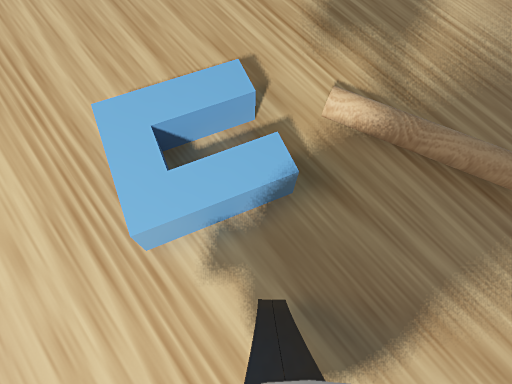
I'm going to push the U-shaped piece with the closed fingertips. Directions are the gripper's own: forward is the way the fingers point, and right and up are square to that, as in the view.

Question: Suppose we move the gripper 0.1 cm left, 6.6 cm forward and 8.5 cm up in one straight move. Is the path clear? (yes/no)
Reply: no

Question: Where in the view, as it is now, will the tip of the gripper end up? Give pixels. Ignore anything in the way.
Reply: (268, 102)

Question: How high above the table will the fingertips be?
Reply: 1.4 cm
